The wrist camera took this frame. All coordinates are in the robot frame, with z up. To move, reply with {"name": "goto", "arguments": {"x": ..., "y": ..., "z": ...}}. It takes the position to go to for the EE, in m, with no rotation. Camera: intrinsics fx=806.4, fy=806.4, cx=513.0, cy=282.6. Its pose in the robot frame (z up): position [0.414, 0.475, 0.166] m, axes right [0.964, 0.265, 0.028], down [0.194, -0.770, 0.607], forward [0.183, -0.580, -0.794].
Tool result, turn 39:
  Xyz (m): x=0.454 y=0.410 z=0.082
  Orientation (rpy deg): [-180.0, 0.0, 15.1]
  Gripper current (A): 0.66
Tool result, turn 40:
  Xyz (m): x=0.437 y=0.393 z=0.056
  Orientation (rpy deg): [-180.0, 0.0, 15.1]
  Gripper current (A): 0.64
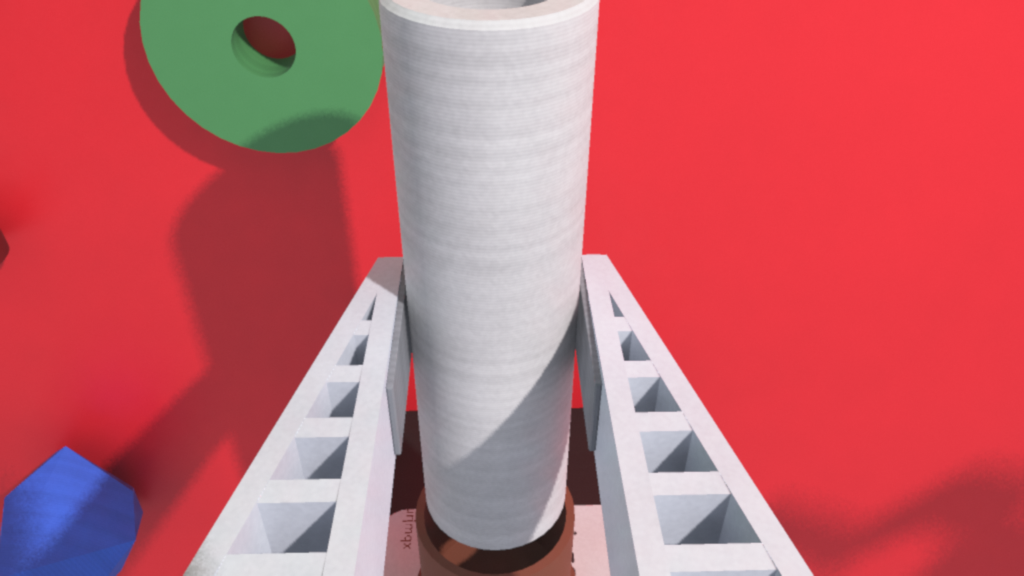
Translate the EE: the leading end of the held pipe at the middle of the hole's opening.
{"name": "goto", "arguments": {"x": 0.439, "y": 0.386, "z": 0.056}}
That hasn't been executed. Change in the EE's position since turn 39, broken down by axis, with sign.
x=-0.017 y=-0.017 z=-0.026
